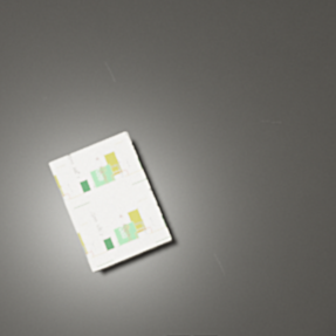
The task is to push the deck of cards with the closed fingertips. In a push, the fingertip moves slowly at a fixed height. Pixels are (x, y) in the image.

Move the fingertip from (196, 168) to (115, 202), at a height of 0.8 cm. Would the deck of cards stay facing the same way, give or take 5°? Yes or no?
Yes
